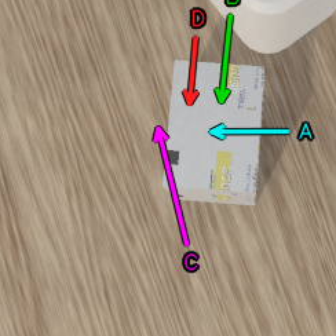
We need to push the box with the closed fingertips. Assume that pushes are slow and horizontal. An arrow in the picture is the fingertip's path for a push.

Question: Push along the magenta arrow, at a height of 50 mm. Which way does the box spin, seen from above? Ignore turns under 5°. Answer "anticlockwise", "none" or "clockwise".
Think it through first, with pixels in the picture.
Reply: The push goes from [186, 243] to [158, 128].
In the picture, it goes mostly up.
The center of mass is at [217, 137]. Projected to the push's height, it's at [215, 128].
The push's line passes left of the center of mass.
Pushing up, left of the center of mass, turns it clockwise.
Answer: clockwise
